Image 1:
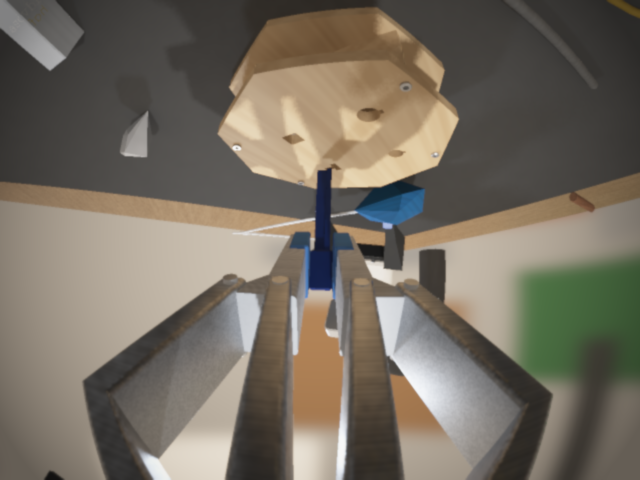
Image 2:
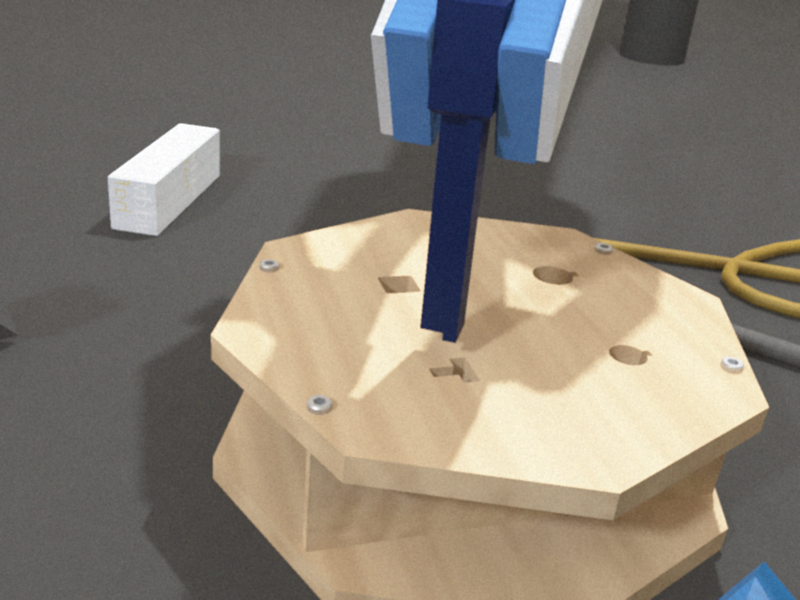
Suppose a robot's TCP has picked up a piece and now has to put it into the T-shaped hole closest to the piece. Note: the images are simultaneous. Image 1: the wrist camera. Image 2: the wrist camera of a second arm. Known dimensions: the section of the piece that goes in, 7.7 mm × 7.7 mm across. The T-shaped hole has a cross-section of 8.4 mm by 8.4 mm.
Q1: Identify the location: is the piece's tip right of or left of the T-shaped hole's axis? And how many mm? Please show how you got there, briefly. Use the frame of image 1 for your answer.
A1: Tip at (324,171), T-shaped hole at (331,167)
Gap along the axis ≈ 4.9 mm
Pushed straight in, it lands at (324,163)
Its miss has a component of 7.3 px left
Scale that way ≈ 1.81 px/mm
Offset = 7.3 / 1.81 = 4.0 mm
Answer: Left, 4.0 mm
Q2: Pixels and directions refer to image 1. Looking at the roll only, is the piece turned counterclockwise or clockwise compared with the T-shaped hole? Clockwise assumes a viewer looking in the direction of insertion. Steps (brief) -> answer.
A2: Across its tip, its midline runs from (317,170) to (331,171)
Matched to the T-shaped hole, that would run from (318,172) to (330,169)
So it's rolled about 32° clockwise
Answer: Clockwise
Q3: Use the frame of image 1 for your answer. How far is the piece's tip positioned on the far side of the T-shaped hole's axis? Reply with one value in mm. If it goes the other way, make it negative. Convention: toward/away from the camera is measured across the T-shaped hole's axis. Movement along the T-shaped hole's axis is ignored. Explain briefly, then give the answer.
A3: Image 1: tip at (324,171), T-shaped hole at (331,167)
Image 2: tip at (440,329), T-shaped hole at (452,370)
Let g be the gap along the axis, d the offset away from image 1's camera, and s the offset to the right in image 1
s ≈ -4.0 mm
In image 1 it looks 1.8 mm out along the axis: 0.89 g + 0.45 d + 0.01 s = 1.8
In image 2 it looks 7.5 mm out along the axis: 0.85 g - 0.53 d - 0.07 s = 7.5
Solving: g = 4.9 mm, d = -5.7 mm
Answer: -5.7
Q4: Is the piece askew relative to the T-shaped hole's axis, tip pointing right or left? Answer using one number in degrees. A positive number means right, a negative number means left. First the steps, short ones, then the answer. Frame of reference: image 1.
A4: Tip at (324,171)
50 mm back along its center line: (321,264)
If it were straight, that would be at (322,264)
The difference has a component of 1.0 px left
At about 2.04 px/mm, that's 1.0 / 2.04 = 0.5 mm
Its back end leans asin(0.5 / 50) = 1° that way, so its tip points right
Answer: +1
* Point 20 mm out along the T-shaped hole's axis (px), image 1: (331,201)
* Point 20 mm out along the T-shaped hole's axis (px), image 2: (464,276)
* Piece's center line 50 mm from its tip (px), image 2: (469,70)
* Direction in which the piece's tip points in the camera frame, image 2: [-0.07, 0.88, 0.47]
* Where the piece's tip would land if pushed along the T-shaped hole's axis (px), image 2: (437,351)
